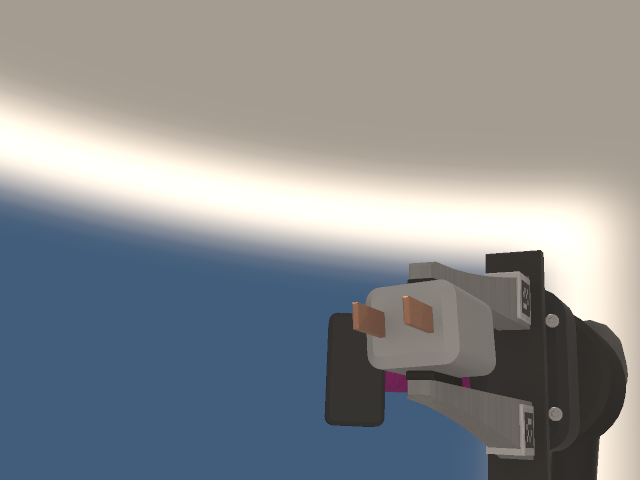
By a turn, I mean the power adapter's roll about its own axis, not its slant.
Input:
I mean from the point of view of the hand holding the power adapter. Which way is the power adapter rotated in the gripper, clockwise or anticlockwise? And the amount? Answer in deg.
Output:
4° clockwise
